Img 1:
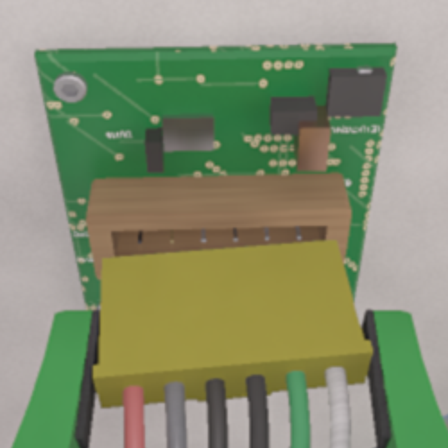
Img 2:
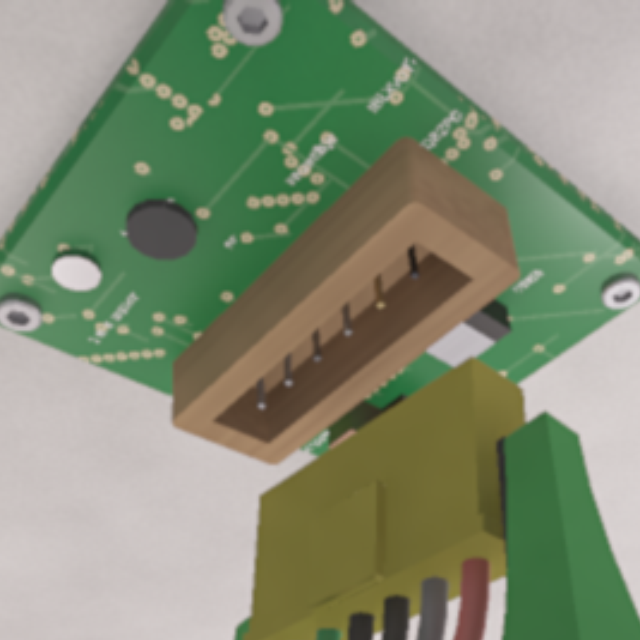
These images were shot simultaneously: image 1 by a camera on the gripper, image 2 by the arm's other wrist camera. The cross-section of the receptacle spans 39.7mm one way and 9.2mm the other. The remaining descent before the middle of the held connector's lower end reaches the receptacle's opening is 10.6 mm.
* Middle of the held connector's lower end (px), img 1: (220,263)
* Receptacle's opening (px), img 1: (219,245)
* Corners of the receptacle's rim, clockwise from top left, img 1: (110,231), (327,225), (323,259), (115,265)
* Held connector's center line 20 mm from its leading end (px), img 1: (233,367)
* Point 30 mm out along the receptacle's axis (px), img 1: (224,384)
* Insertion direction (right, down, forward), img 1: [-0.04, -0.65, 0.76]
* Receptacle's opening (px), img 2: (333,355)
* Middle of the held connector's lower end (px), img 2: (380,444)
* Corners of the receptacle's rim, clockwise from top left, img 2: (211,421), (416,241), (474,279), (268,444)
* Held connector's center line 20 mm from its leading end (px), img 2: (379,590)
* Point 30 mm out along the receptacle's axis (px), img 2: (351,570)
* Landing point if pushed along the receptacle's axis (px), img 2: (373,375)
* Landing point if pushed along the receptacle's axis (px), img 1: (219,220)
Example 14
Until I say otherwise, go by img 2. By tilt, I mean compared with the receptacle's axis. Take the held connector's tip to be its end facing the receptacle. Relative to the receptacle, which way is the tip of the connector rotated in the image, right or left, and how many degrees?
Right, 5.5 degrees
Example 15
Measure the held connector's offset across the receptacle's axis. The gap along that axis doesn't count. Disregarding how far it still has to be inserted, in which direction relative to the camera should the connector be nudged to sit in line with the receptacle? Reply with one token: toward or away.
toward
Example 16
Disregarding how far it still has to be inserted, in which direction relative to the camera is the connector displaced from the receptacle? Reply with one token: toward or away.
away
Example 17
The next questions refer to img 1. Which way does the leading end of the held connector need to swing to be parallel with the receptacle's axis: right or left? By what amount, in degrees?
Right, 3.9 deg
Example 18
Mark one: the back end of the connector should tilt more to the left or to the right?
left
